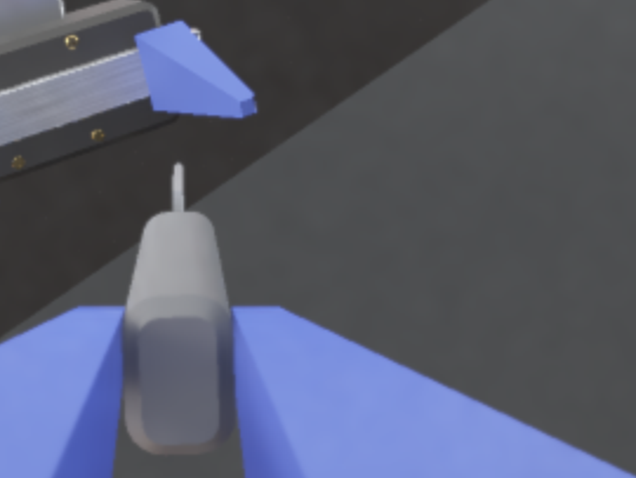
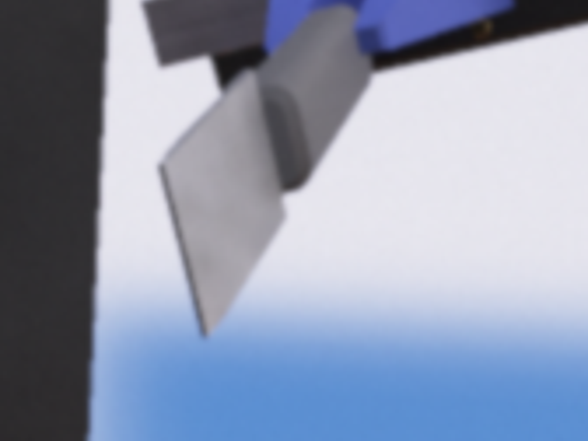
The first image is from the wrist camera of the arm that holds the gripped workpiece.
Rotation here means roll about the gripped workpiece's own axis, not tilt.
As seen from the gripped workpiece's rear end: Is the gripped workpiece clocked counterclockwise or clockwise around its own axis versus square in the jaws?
counterclockwise
